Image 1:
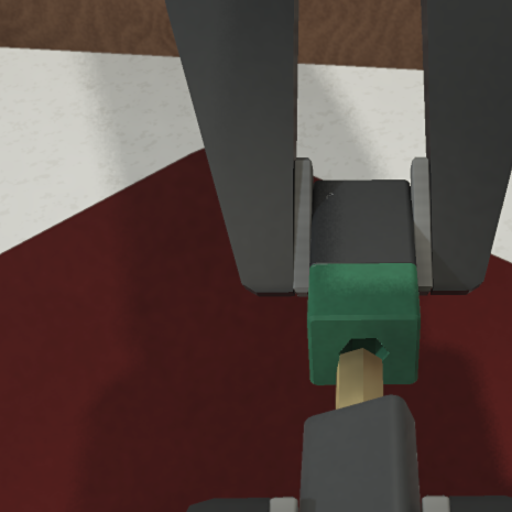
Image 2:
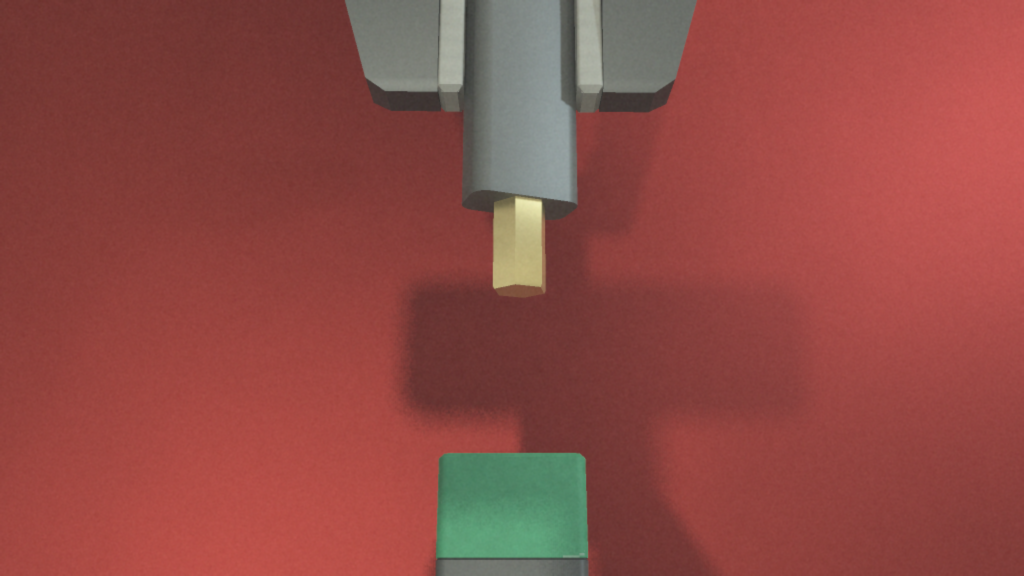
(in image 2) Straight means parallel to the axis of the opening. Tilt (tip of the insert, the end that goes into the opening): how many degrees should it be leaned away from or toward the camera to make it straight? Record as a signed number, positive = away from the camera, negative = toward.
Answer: -6°
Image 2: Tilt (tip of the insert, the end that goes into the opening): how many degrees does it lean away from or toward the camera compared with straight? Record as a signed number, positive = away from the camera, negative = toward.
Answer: 6°
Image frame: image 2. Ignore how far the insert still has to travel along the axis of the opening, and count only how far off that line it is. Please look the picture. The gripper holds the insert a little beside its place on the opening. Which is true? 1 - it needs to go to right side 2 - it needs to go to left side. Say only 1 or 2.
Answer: 2
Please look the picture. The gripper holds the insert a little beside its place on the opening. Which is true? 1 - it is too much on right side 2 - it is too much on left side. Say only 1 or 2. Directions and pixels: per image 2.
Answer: 1
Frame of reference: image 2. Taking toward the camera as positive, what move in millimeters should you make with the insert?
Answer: -12.1 mm
